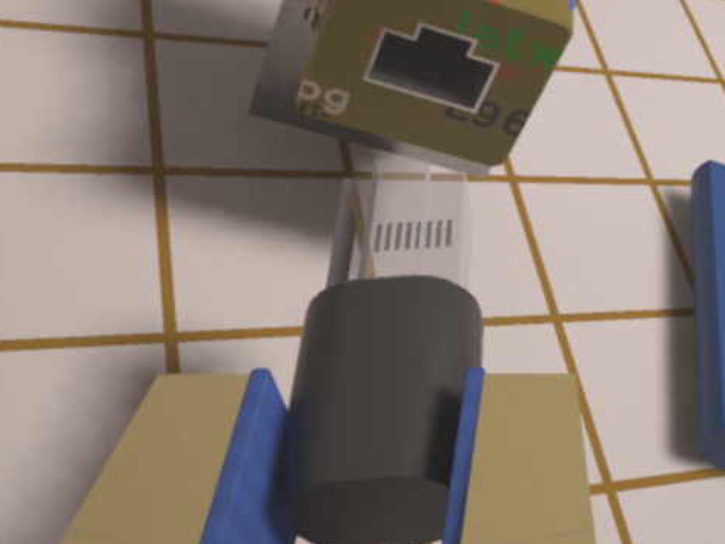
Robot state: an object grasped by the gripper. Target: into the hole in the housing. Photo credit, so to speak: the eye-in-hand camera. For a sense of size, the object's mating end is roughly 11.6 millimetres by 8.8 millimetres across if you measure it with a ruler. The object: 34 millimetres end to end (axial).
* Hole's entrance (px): x=431, y=71
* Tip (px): x=410, y=196
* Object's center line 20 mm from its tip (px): x=391, y=365
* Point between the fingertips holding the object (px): x=386, y=418
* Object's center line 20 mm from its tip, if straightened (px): x=382, y=368
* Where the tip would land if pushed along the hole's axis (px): x=429, y=76
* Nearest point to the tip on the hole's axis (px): x=412, y=190
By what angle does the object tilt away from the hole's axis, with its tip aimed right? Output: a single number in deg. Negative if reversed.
-2
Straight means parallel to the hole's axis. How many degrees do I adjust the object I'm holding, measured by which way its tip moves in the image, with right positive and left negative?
2°
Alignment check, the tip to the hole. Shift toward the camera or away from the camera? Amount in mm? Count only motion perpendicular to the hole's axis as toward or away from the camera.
0.8 mm toward
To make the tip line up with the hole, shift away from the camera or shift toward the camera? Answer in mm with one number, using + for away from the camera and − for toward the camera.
-0.8
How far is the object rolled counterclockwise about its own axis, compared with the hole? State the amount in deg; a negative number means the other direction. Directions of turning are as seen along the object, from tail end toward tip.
26
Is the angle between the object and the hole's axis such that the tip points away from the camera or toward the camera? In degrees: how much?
2° away
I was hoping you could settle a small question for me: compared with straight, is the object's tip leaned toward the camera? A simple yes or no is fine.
No
